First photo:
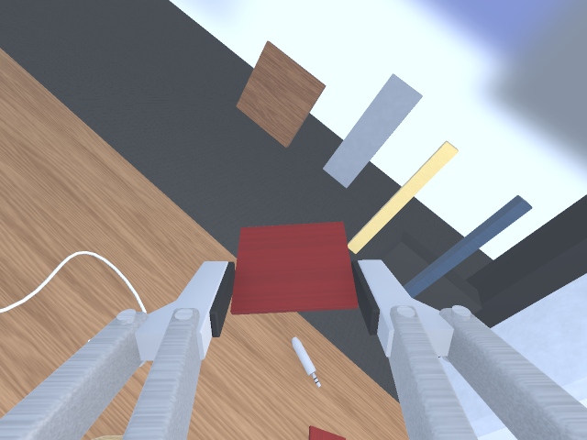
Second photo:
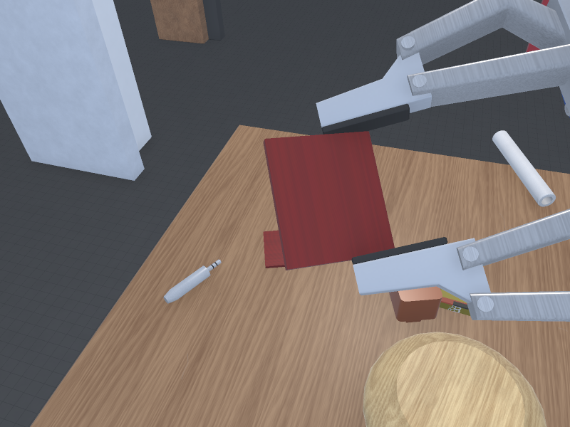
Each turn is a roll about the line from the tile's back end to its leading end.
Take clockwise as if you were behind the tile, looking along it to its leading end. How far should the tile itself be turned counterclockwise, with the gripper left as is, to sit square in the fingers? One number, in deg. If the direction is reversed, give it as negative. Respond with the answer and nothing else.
-4
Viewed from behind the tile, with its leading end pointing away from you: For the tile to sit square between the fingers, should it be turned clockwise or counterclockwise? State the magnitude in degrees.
Clockwise, 4 degrees
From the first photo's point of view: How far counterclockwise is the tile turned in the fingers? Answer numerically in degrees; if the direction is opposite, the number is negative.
+4
